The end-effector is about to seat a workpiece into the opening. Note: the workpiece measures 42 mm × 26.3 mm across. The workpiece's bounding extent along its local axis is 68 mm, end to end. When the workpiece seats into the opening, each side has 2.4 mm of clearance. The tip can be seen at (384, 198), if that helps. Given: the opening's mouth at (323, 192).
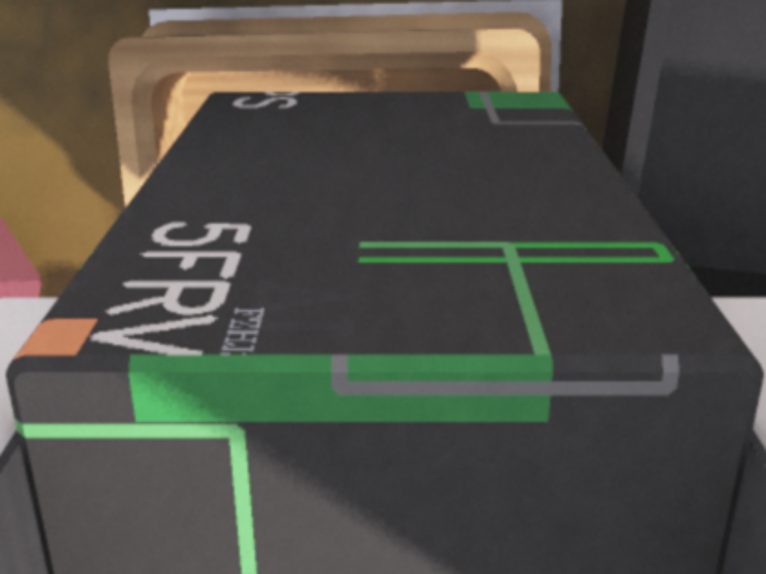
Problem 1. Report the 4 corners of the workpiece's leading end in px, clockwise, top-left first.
(211, 96), (558, 96), (541, 291), (228, 291)
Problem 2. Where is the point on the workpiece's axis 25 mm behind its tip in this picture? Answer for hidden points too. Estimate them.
(384, 277)
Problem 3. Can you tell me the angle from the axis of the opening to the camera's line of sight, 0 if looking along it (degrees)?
15
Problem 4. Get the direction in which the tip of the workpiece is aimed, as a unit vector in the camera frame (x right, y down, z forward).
[0.00, -0.47, 0.88]
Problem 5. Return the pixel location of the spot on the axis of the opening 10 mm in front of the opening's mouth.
(308, 207)
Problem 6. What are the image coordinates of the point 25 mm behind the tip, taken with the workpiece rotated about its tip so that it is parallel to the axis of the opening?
(352, 244)
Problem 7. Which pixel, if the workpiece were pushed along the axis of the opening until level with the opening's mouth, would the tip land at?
(393, 186)
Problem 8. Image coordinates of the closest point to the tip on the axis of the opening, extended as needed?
(310, 205)
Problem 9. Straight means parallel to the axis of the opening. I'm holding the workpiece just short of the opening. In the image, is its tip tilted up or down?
Up
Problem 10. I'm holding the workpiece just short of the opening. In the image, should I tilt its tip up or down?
Down
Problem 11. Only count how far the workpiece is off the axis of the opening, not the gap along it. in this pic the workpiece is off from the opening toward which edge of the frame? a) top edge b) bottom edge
a
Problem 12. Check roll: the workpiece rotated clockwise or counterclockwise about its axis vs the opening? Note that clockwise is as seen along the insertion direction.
Clockwise
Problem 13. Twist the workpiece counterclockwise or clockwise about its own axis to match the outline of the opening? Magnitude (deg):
2° counterclockwise
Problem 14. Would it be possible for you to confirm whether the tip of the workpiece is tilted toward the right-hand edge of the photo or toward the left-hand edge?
It is tilted toward the left-hand edge.
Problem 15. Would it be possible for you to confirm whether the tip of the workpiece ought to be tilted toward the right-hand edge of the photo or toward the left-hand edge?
It ought to be tilted toward the right-hand edge.
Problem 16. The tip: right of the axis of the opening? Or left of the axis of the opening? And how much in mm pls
9 mm right
